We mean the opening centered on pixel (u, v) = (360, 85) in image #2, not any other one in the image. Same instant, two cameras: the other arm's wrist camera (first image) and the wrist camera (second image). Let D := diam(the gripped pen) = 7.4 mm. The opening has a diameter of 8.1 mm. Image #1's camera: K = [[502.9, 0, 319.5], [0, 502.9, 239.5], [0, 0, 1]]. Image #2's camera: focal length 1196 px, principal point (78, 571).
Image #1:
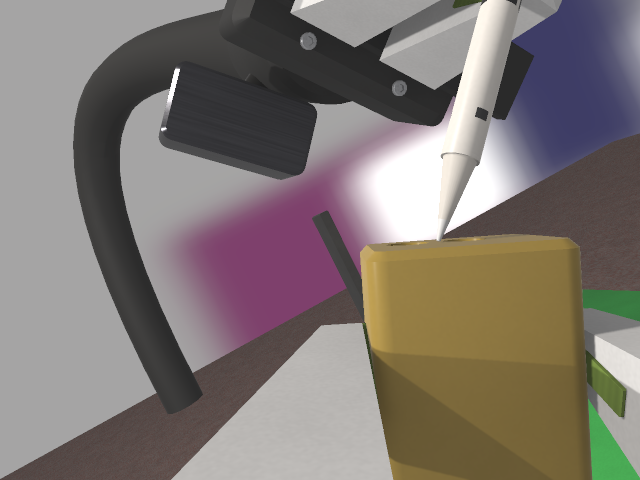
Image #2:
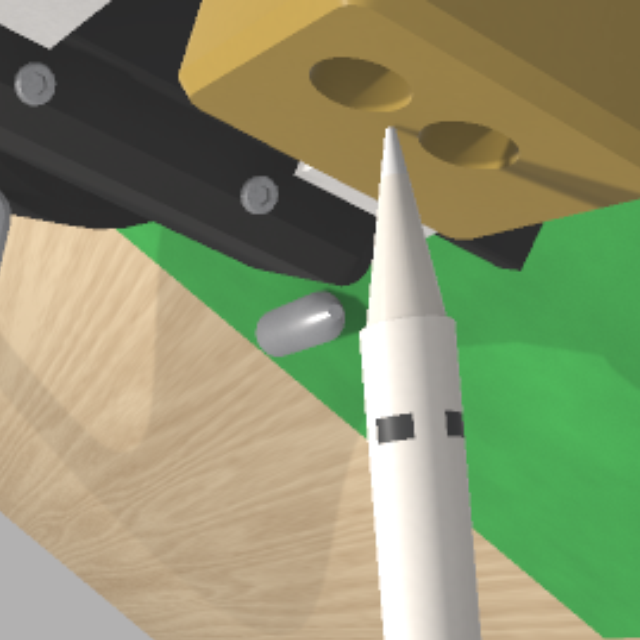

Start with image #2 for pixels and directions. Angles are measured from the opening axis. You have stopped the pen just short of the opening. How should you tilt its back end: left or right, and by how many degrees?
Left, 22°
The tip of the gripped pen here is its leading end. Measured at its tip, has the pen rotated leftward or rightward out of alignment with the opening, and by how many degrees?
Leftward, 22°
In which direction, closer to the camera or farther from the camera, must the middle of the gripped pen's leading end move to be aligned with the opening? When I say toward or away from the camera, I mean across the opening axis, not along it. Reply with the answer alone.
Closer
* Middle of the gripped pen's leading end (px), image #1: (438, 241)
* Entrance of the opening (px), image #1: (407, 243)
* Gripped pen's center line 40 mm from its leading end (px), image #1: (490, 45)
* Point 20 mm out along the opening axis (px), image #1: (400, 139)
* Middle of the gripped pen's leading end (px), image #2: (390, 128)
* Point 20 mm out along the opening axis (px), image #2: (281, 333)
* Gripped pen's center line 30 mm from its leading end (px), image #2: (420, 499)
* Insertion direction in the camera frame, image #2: [0.30, -0.95, 0.02]
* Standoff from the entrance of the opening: 0.3 mm
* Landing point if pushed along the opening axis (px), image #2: (391, 125)
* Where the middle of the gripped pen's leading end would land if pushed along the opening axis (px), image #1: (438, 242)
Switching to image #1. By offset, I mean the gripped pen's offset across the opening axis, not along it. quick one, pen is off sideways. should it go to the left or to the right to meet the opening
to the left
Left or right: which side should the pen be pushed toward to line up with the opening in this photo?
left
